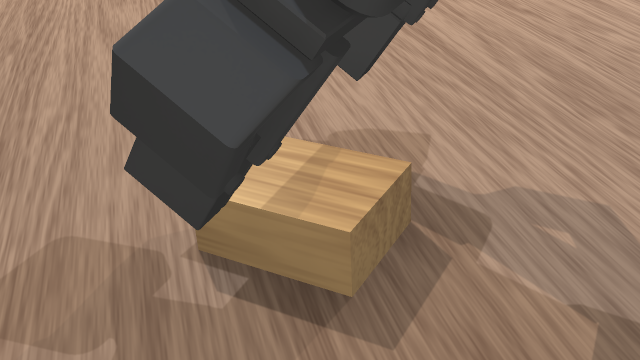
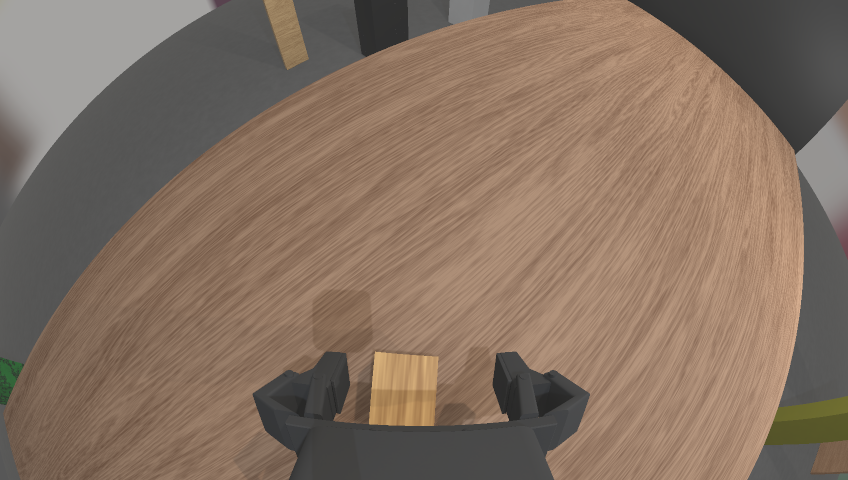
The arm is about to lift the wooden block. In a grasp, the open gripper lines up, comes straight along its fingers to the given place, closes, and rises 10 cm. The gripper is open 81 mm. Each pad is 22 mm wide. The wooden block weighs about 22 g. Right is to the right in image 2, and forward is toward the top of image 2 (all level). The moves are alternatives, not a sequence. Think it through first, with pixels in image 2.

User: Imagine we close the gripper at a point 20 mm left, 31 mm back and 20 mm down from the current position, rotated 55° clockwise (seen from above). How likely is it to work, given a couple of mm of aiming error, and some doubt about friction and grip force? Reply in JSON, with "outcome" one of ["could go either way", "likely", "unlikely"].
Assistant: Open fingertips: (351, 366) and (427, 470)
Their height above the table: 14 mm
Way in: clear.
The fingers overlap it by 12 mm from their tips.
They meet a corner or a slope.
That's too steep for friction to hold.
Answer: {"outcome": "unlikely"}

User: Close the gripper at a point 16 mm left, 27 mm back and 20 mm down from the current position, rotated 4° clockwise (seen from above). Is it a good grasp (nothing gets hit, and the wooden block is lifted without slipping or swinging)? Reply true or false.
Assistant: Open fingertips: (330, 405) and (461, 418)
Their height above the table: 13 mm
Way in: clear.
The fingers overlap it by 12 mm from their tips.
Width at the pads: 38 mm
Once gripped, the pads press on it head-on.
Weight: about 22 g
Center of mass: (404, 393)
The pads can hold that.
Answer: true

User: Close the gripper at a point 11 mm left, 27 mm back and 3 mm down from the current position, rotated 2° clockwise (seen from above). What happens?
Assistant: Open fingertips: (329, 411) and (473, 420)
Their height above the table: 30 mm
Way in: clear.
Between the pads: nothing. They close 5 mm short of it.
Answer: The fingers miss it, and close on air.

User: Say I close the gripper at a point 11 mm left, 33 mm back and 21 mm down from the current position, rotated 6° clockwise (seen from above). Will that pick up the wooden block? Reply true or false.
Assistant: Open fingertips: (337, 413) and (469, 428)
Their height above the table: 12 mm
Way in: clear.
The fingers overlap it by 9 mm from their tips.
Width at the pads: 37 mm
Once gripped, the pads press on it head-on.
Weight: about 22 g
Center of mass: (404, 393)
The pads can hold that.
Answer: true

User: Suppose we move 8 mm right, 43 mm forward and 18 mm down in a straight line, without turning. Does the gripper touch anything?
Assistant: Path of the gripper's tip: (421, 371) to (433, 303)
Height above the table: 33 mm to 15 mm
Nothing is in the way.
Answer: No.

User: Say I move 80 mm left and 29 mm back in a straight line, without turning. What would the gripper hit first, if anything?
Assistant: Path of the gripper's tip: (421, 371) to (281, 410)
Height above the table: 33 mm to 33 mm
Nothing is in the way.
Answer: Nothing
